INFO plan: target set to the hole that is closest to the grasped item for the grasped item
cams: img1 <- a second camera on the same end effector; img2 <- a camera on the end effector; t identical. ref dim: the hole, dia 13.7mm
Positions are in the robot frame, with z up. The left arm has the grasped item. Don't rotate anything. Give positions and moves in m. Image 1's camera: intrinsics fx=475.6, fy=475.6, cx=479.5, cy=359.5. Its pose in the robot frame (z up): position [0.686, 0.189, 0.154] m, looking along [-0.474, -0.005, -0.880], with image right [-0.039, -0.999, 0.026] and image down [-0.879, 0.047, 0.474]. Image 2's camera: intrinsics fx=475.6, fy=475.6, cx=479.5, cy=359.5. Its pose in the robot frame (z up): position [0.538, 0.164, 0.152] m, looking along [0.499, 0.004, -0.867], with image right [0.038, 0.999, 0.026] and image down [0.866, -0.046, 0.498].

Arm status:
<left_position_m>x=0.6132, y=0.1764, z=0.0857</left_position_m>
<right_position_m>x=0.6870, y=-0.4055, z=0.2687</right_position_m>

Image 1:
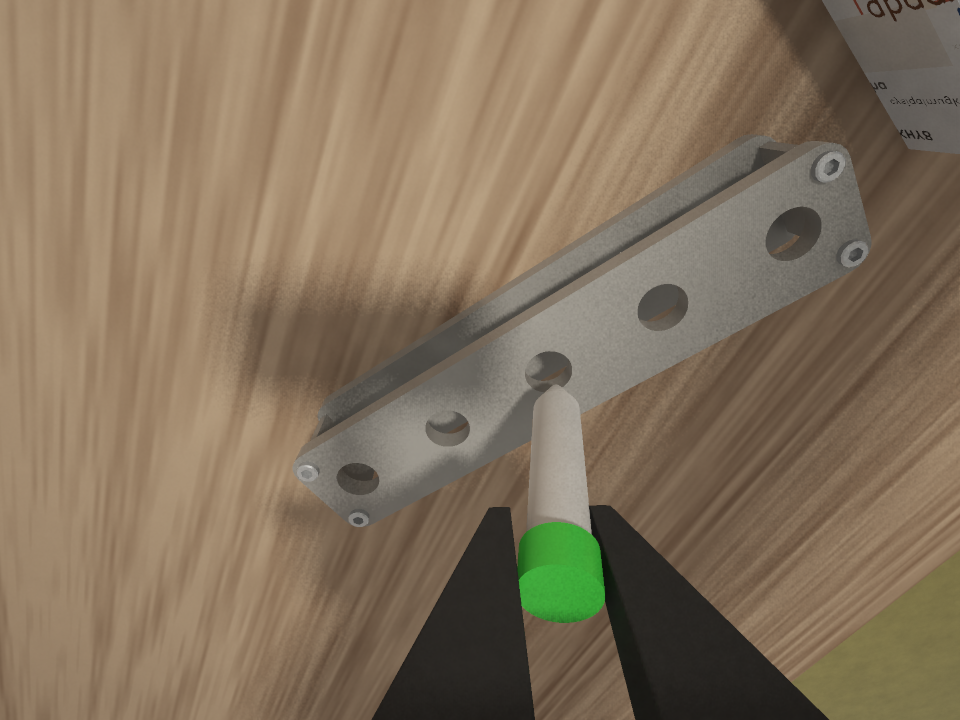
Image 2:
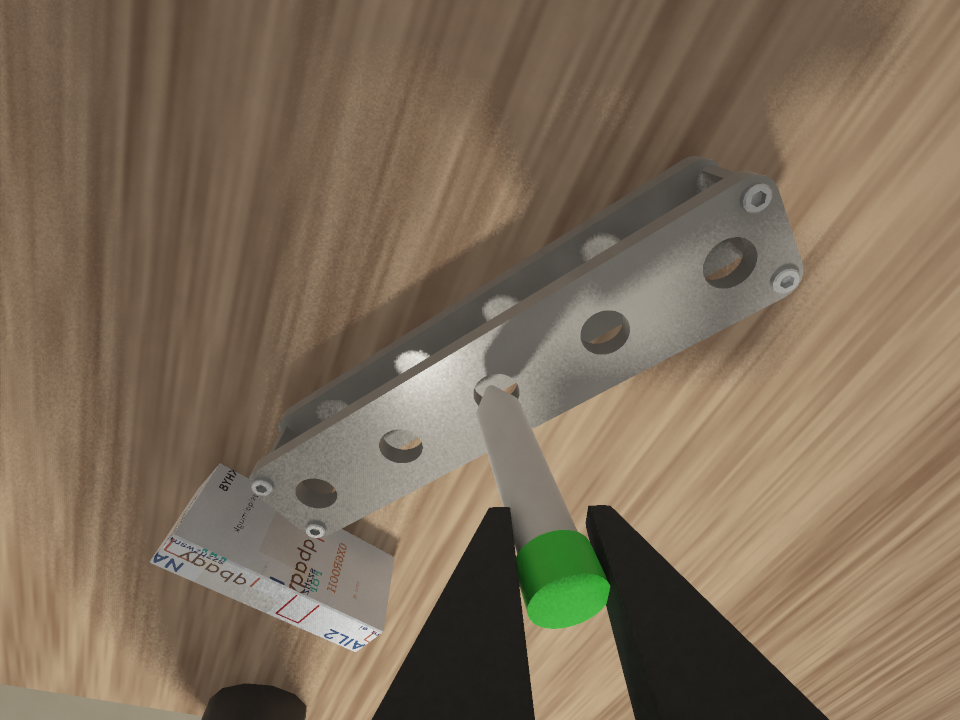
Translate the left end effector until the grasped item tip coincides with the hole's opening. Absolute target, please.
x=0.6169, y=0.1781, z=0.0823
